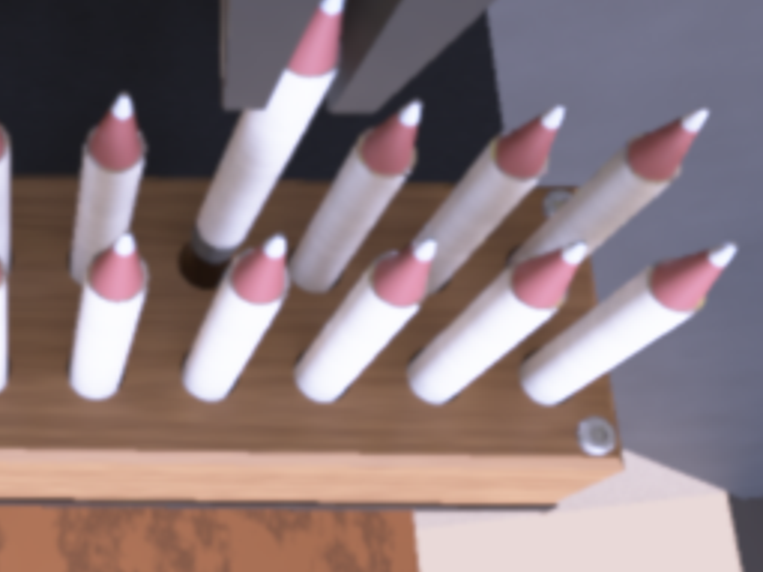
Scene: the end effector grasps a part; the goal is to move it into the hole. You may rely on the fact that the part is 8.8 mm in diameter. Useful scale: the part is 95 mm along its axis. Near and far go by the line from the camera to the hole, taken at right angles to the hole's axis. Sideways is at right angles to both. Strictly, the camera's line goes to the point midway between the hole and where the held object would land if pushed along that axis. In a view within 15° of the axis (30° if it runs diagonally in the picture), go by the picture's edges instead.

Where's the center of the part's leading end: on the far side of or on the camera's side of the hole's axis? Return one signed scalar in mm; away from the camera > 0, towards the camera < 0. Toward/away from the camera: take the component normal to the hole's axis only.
+5
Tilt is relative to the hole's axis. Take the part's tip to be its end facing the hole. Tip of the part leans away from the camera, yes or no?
Yes
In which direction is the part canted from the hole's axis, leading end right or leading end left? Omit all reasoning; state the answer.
left
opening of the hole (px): (205,263)
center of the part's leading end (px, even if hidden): (213,241)
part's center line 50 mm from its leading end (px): (265,136)
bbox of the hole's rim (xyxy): [177, 237, 233, 290]
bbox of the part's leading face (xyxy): [195, 223, 232, 258]
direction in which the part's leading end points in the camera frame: [-0.05, 0.34, 0.94]
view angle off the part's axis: 21°
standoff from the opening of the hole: 0 mm
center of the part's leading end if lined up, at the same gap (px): (205,262)
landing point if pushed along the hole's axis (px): (213,241)
